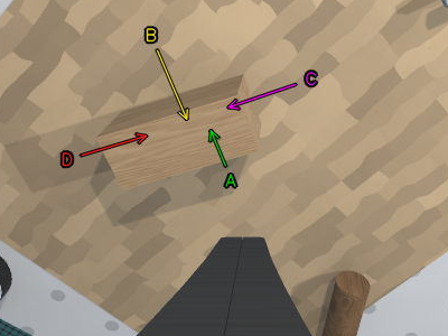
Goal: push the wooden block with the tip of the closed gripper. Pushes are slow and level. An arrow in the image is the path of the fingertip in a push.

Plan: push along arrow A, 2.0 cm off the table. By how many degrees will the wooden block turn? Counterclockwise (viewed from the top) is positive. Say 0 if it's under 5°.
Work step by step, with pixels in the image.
The push goes from (225, 166) to (210, 131).
In the image, it goes mostly up.
The center of mass is at (185, 130).
The push's line passes right of the center of mass.
Pushing up, right of the center of mass, turns it counterclockwise.
Answer: 16
